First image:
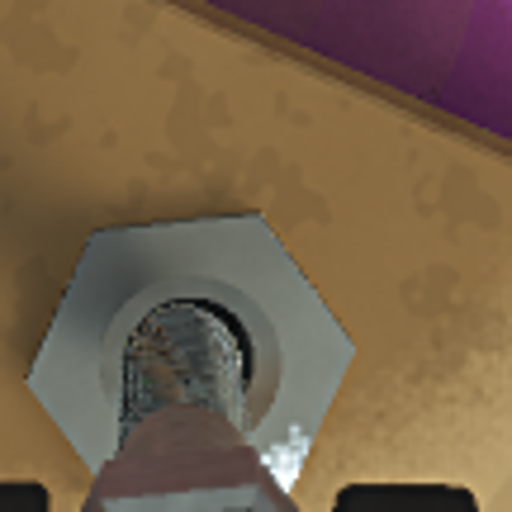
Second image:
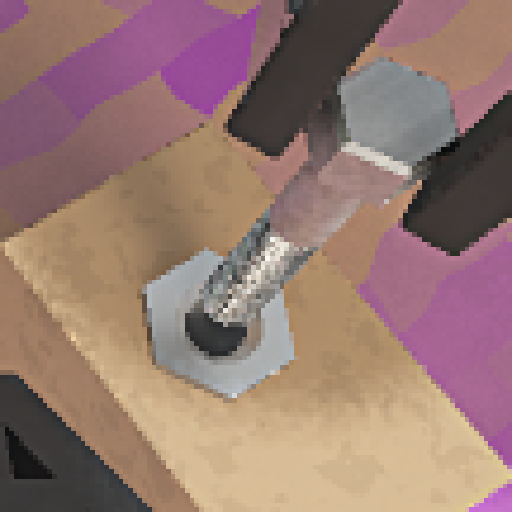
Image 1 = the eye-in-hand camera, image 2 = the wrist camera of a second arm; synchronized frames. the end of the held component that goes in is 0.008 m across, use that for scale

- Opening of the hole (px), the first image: (190, 365)
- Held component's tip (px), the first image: (180, 361)
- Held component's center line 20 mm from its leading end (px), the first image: (184, 437)
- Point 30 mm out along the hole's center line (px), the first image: (205, 463)
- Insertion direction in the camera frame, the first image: [-0.02, -0.18, 0.98]
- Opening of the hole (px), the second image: (219, 322)
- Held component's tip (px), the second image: (229, 300)
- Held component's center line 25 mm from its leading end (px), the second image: (294, 227)
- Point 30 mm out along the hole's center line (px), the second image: (303, 232)
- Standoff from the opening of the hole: 4.7 mm
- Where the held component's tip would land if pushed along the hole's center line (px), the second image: (217, 312)
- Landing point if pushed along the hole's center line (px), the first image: (178, 348)

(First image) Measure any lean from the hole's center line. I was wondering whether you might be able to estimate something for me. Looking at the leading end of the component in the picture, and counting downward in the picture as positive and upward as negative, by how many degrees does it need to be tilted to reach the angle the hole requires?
+2°

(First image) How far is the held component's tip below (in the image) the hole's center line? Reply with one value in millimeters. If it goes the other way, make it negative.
-1.2

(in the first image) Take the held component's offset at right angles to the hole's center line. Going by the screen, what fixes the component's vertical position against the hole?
Bring it lower

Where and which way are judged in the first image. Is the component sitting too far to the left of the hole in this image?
Yes

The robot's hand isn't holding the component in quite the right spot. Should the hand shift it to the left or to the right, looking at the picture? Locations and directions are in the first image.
It should shift it to the right.

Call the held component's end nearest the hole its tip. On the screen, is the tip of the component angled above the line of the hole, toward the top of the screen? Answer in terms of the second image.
Yes

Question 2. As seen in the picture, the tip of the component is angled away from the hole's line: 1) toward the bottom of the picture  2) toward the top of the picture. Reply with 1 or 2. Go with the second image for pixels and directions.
2
